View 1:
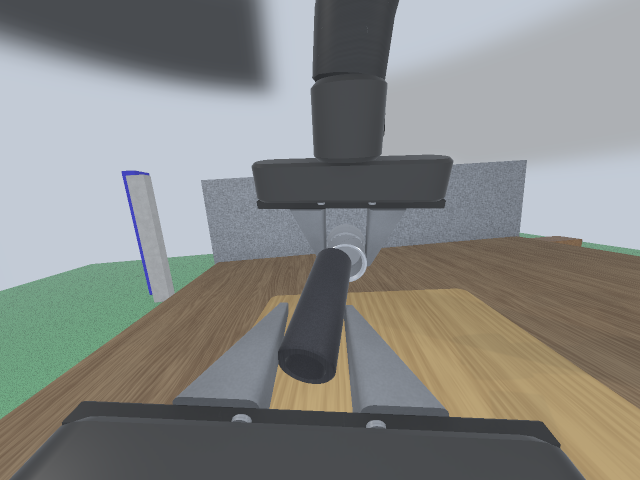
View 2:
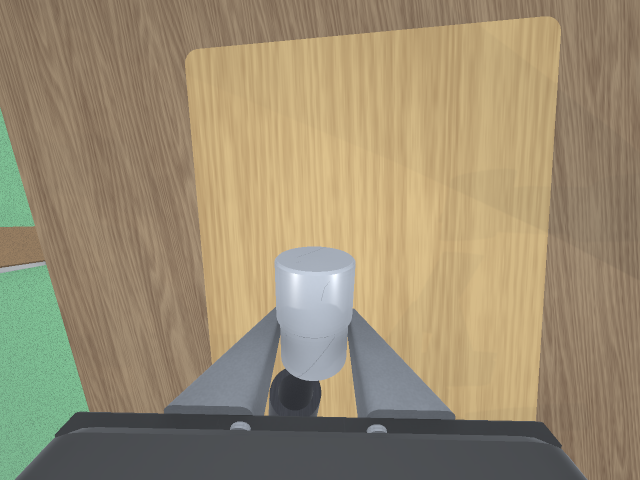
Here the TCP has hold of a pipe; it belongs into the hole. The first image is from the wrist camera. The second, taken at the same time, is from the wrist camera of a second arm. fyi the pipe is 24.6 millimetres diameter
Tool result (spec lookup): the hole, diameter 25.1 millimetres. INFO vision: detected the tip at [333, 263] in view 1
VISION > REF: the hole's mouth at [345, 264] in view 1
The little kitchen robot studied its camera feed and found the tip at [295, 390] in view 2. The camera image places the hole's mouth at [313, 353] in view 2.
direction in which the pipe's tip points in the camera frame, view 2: [0.12, -0.90, -0.41]

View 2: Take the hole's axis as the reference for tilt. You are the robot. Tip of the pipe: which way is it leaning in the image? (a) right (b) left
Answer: a

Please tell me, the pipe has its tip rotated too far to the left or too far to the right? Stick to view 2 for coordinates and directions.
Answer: Too far to the right.
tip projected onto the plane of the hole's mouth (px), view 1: [334, 254]

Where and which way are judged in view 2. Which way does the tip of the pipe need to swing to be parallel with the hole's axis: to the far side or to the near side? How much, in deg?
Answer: far side, 10.3 degrees

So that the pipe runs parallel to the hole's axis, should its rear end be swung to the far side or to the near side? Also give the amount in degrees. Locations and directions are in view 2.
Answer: near side, 10.3 degrees
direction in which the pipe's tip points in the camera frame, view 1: [0.21, -0.49, 0.84]
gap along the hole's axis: 14.7 mm
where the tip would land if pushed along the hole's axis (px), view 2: [295, 365]
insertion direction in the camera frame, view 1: [0.11, -0.34, 0.93]

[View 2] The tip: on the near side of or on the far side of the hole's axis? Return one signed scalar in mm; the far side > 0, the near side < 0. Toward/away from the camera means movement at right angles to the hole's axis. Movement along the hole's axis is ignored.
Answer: -6.9

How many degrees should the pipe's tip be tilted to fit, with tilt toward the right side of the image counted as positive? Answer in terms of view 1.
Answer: -5.6°

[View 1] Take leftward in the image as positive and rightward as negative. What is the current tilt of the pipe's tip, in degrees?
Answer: -5.6°
